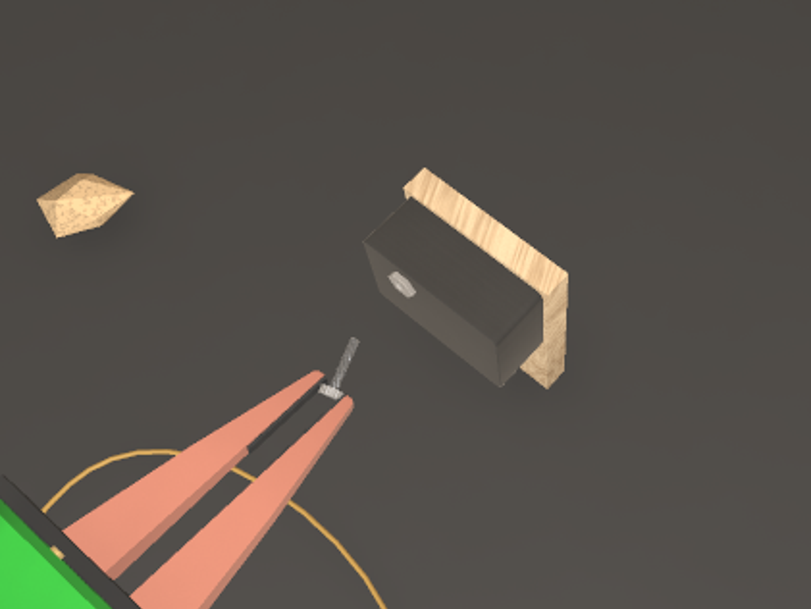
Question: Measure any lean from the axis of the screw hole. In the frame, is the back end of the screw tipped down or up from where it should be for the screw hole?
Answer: down
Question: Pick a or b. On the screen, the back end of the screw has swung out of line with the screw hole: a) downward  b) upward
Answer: a
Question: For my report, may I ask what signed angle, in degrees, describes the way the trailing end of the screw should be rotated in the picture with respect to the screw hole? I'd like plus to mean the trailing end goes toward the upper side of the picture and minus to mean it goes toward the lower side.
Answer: +21°
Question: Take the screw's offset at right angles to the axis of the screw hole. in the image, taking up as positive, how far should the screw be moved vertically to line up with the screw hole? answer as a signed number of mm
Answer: +2.4 mm
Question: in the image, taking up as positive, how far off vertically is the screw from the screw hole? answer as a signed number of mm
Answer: -2.4 mm
